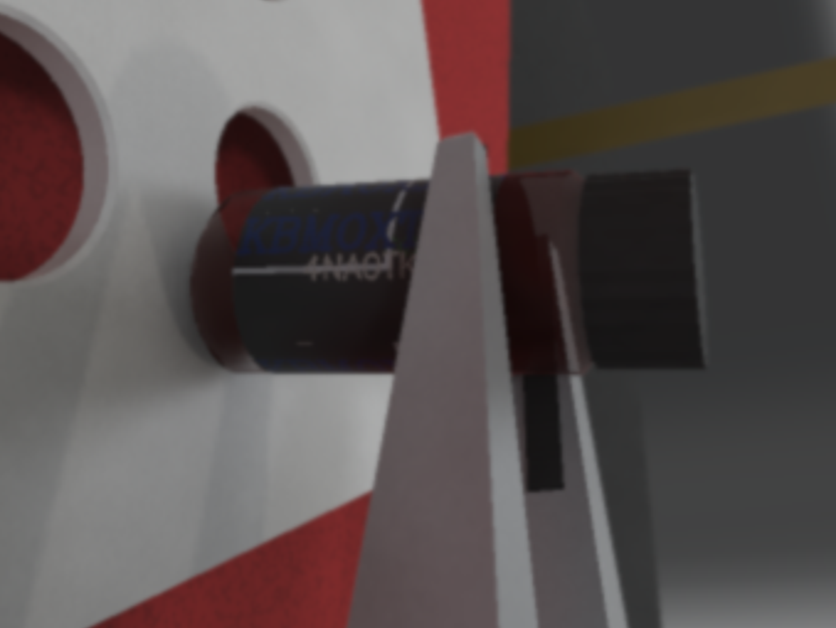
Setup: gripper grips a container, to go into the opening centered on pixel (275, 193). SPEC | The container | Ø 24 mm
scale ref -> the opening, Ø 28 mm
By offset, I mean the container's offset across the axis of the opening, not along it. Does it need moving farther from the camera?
Yes.
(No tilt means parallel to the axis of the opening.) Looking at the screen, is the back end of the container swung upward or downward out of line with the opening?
downward
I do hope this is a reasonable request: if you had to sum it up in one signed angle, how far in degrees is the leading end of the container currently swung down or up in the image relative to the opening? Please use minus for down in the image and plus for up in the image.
+8°
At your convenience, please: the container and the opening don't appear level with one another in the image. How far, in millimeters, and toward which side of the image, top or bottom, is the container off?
Toward the bottom, 11.0 mm
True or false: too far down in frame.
True
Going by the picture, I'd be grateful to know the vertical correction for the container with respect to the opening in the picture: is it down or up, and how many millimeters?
Up, 11.0 mm
